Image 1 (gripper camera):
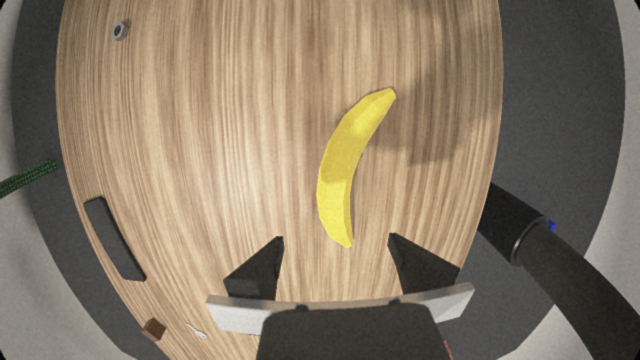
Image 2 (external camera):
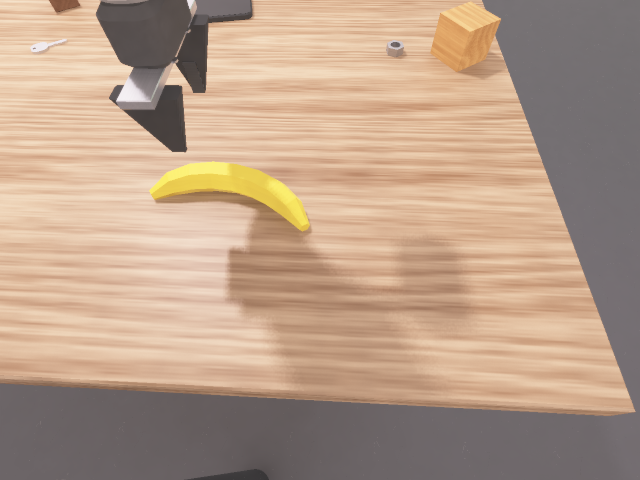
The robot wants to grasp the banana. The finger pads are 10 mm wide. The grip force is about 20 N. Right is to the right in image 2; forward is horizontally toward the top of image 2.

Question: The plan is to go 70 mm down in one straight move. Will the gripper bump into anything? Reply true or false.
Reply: false
